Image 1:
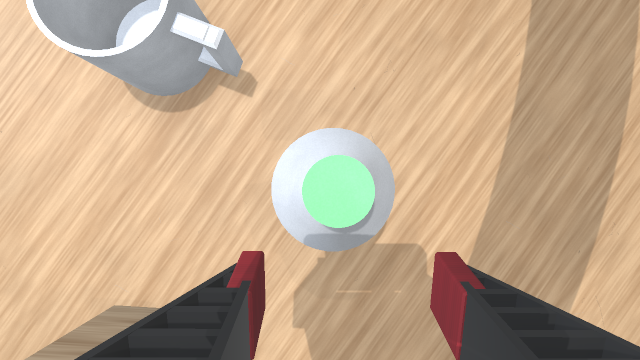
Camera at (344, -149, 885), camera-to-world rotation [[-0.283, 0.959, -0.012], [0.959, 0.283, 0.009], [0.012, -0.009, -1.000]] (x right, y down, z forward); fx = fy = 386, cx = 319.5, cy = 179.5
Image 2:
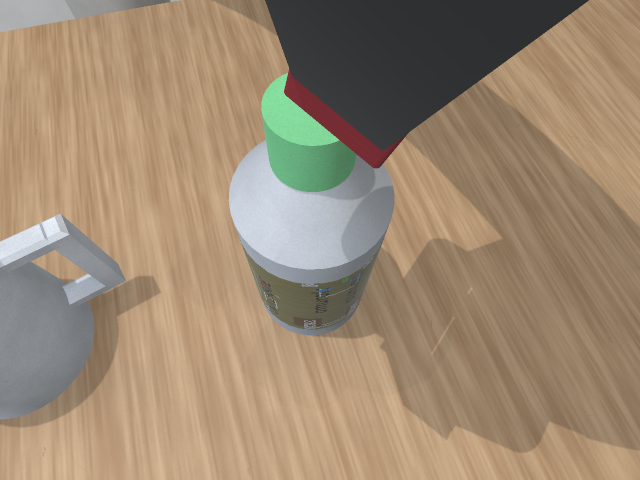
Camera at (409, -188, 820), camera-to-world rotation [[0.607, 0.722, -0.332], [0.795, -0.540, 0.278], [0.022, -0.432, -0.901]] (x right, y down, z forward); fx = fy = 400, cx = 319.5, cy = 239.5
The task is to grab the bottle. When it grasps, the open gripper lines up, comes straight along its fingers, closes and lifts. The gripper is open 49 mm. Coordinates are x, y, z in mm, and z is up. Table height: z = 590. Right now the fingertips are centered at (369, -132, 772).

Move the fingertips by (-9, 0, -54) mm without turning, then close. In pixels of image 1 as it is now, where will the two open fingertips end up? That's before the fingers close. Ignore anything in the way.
(287, 229) and (400, 229)

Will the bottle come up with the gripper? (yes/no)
no
